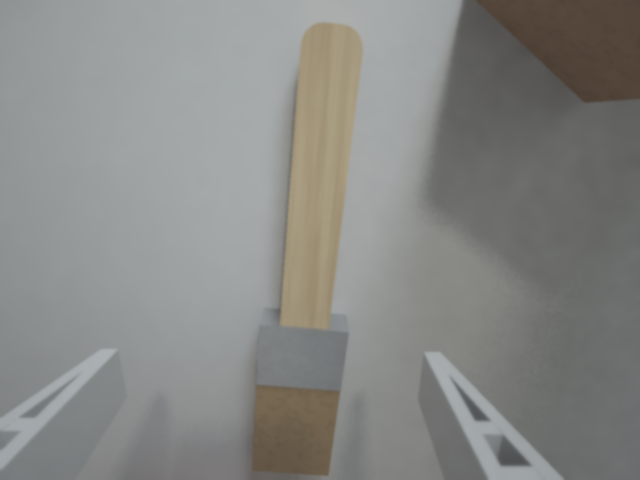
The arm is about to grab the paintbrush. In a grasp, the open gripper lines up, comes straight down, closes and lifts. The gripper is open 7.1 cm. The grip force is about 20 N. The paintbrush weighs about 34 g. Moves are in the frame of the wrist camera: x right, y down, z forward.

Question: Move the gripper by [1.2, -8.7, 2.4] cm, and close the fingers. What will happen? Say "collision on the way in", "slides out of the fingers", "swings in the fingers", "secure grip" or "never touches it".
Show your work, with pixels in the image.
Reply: Open fingertips: [203, 58] and [437, 62]
Their height above the table: 0.7 cm
Way in: clear.
The fingers overlap it by 0.5 cm from their tips.
Width at the pads: 1.8 cm
Once gripped, the pads press on it head-on.
Weight: about 34 g
Center of mass: [305, 312], 8.6 cm horizontally from the middle of where it's gripped
The pads can hold that.
Answer: secure grip

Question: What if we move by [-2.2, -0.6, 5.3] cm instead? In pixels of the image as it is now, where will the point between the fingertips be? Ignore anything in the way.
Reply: [233, 307]

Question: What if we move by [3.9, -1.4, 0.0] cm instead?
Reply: [435, 316]

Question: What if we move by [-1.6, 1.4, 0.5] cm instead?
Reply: [213, 423]

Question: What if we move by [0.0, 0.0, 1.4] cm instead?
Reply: [278, 356]

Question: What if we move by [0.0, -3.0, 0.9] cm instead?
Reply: [277, 250]
